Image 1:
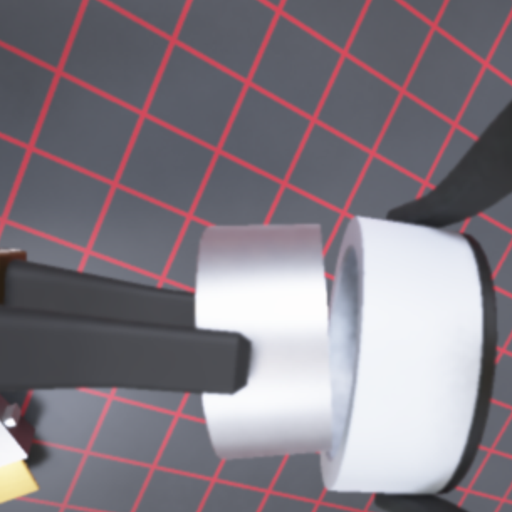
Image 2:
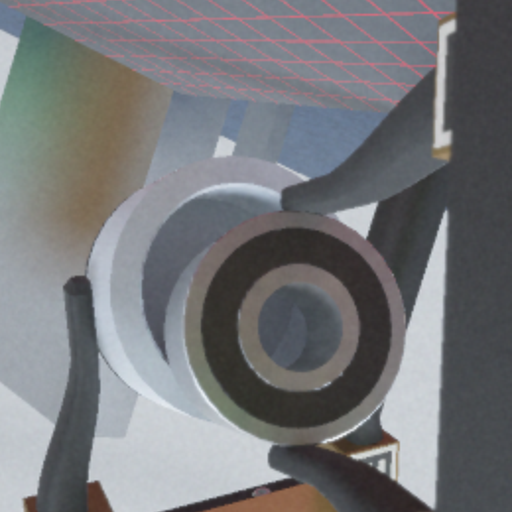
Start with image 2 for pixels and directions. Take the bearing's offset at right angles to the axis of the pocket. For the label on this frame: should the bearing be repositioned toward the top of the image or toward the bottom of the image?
Top
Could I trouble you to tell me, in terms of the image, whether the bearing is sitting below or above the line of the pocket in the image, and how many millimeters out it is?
Below, 8.5 mm
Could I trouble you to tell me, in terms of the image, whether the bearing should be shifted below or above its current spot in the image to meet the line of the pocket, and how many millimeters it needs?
Above, 8.5 mm
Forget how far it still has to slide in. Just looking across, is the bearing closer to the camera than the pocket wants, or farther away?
farther away
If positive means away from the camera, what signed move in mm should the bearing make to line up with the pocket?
-3.6 mm
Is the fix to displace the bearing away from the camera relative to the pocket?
No
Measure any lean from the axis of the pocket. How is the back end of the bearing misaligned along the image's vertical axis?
Tilted up
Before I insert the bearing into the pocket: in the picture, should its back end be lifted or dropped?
Dropped
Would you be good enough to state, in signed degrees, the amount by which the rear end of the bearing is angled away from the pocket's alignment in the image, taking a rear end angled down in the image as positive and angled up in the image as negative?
-4°
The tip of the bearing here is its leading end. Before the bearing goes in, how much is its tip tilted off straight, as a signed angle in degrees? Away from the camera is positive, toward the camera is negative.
+9°
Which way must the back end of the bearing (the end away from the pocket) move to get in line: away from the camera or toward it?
Away from the camera
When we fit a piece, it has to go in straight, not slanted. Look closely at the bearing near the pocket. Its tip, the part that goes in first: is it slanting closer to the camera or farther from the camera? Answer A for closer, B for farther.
B
